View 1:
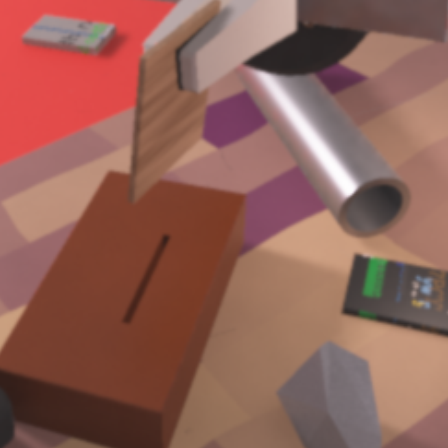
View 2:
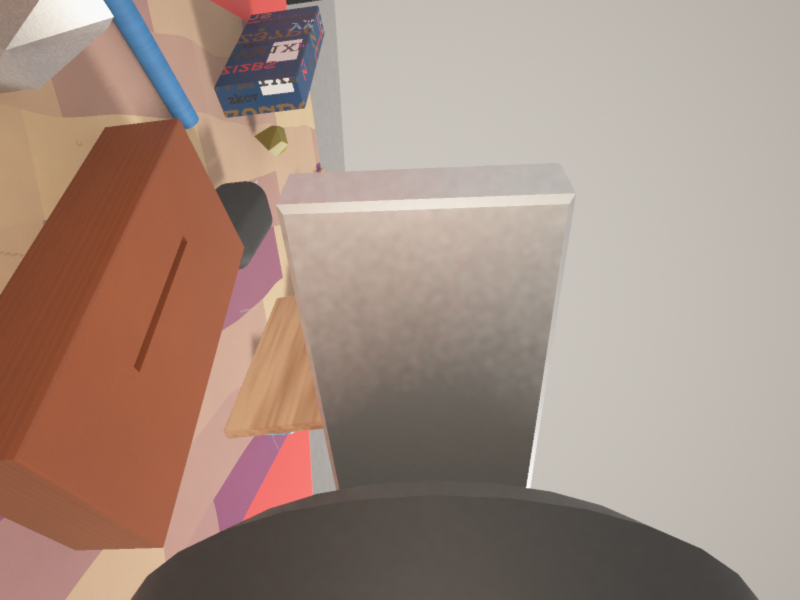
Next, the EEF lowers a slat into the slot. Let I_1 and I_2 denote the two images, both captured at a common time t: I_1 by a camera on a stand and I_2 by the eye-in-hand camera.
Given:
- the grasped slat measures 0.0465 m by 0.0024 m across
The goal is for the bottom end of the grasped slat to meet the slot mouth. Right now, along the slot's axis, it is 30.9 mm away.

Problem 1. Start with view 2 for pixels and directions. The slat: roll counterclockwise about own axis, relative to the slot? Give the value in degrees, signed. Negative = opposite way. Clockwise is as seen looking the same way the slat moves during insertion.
-14
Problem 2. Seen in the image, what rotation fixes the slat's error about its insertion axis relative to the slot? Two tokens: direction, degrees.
anticlockwise 14
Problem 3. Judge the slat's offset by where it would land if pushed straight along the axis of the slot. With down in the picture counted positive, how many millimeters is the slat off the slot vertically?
17.8 mm
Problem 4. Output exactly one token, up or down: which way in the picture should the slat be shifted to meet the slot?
up
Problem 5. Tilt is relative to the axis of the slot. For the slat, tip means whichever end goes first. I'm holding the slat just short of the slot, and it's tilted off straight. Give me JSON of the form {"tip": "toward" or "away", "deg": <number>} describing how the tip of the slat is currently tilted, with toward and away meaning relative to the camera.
{"tip": "away", "deg": 5}
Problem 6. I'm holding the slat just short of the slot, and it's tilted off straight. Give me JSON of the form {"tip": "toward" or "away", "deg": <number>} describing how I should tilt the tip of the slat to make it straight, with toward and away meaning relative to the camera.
{"tip": "toward", "deg": 5}
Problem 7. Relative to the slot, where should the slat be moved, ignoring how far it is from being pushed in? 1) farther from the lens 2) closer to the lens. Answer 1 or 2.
1
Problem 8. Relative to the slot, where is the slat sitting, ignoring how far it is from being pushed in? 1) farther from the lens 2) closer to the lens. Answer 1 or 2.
2
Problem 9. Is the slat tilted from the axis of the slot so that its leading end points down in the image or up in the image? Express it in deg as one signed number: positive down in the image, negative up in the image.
+4
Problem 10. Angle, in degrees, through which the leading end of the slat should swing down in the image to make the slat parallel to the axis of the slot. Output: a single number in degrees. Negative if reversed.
-4
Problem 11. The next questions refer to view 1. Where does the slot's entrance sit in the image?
[147, 276]
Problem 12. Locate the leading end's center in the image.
[166, 168]
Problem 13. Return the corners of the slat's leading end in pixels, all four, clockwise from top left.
[127, 201], [195, 135], [201, 138], [133, 204]
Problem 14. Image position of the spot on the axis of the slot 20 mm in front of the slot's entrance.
[146, 232]
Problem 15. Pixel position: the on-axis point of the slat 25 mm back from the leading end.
[173, 108]
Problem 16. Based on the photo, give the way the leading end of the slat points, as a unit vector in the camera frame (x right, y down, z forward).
[-0.02, 0.78, 0.63]
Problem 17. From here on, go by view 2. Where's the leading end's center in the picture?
[255, 359]
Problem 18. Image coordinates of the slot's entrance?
[163, 297]
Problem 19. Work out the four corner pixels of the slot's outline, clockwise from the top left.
[183, 235], [187, 242], [139, 372], [133, 366]
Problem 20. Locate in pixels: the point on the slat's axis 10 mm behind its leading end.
[293, 353]
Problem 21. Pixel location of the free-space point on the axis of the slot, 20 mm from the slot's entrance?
[232, 292]
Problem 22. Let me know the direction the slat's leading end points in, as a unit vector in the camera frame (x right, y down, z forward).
[-0.97, 0.14, 0.18]
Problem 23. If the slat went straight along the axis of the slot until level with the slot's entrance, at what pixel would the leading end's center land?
[137, 367]
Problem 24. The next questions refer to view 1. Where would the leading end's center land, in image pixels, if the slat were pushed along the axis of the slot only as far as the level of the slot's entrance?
[166, 236]
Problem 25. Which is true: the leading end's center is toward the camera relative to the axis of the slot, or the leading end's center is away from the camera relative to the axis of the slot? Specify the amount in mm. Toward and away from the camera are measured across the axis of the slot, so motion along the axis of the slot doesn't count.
Away, 21.6 mm
